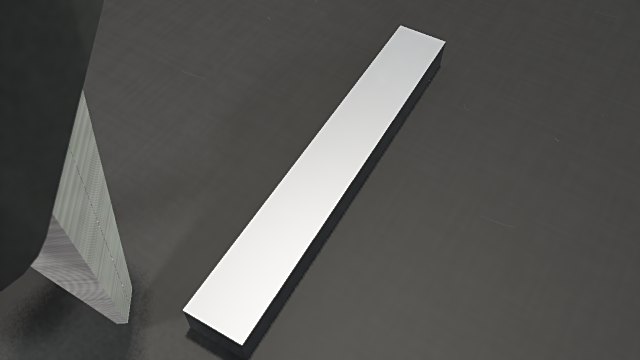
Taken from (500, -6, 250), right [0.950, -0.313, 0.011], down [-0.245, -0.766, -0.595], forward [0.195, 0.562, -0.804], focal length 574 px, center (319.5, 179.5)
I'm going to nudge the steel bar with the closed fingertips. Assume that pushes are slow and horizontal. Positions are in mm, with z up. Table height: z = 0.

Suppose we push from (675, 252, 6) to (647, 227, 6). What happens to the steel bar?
It slides along with almost no turn.
